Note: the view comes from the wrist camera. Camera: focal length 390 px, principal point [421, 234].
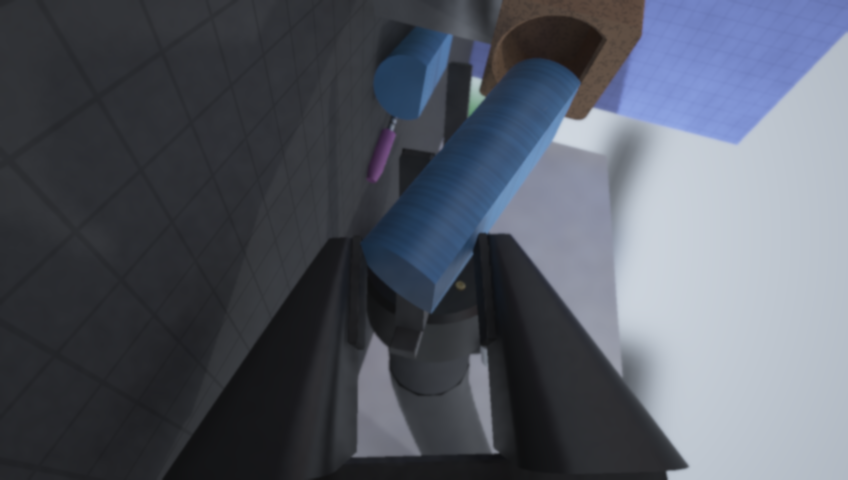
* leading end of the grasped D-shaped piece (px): [542, 101]
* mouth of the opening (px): [549, 67]
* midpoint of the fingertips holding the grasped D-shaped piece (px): [420, 242]
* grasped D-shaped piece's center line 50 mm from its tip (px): [453, 218]
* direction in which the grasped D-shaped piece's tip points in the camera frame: [0.57, -0.73, 0.37]
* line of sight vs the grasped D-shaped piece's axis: 43 degrees
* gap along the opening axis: 6 mm
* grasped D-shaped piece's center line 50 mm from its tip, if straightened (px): [511, 249]
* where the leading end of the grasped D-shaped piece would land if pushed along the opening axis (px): [545, 86]
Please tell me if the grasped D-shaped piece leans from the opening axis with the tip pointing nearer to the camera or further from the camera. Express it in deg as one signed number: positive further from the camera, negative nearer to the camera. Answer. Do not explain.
7
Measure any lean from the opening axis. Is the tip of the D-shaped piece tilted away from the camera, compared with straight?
Yes
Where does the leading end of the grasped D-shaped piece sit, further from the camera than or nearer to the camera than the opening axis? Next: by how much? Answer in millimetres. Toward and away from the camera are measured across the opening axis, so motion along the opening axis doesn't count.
further, 7 mm
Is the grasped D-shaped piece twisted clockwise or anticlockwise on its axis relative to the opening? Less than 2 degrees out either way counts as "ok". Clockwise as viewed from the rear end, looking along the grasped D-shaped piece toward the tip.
anticlockwise
